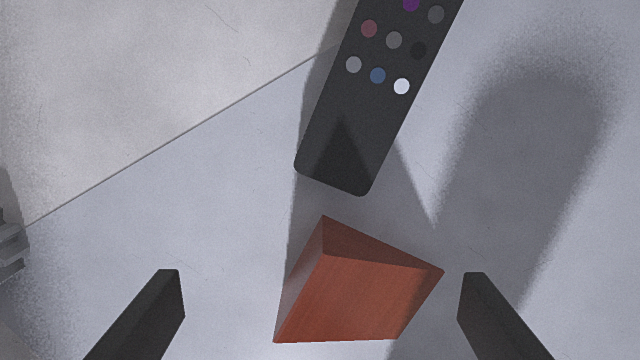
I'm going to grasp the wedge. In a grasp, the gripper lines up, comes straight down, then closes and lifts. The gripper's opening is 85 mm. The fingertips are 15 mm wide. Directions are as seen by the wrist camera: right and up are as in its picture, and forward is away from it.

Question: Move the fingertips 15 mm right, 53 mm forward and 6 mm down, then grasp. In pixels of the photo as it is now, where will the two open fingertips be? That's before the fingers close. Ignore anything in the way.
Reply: [262, 267] and [443, 269]

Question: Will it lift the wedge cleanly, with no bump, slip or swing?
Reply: No
